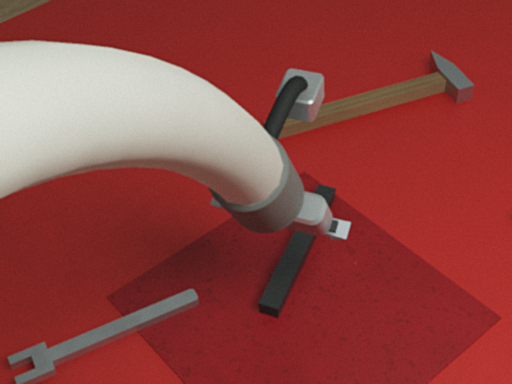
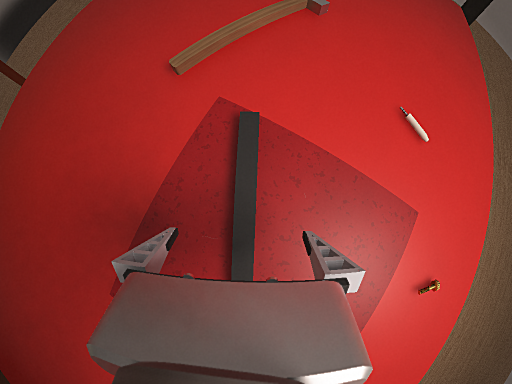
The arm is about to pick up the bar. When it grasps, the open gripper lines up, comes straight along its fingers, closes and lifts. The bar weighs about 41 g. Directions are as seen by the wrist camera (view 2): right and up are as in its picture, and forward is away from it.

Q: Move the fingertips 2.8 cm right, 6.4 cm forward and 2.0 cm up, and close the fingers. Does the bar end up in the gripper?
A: Yes.

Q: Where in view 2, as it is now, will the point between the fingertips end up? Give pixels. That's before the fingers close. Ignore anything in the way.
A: (275, 198)

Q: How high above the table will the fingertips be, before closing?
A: 0.8 cm

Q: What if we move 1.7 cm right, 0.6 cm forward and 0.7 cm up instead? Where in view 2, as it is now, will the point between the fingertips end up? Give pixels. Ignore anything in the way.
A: (266, 220)

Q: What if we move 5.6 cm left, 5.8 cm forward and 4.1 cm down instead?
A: (186, 262)
